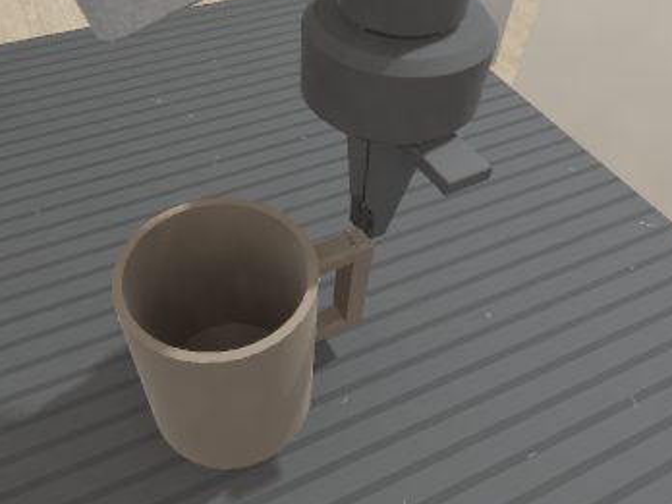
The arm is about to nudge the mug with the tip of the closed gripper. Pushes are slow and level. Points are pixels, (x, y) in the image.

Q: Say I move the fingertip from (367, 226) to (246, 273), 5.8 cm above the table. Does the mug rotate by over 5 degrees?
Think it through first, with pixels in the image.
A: In the image, it goes mostly left.
The center of mass is at (240, 339). Projected to the push's height, it's at (237, 312).
The push's line passes above the center of mass.
Pushing left, above the center of mass, turns it counterclockwise.
Answer: Yes.
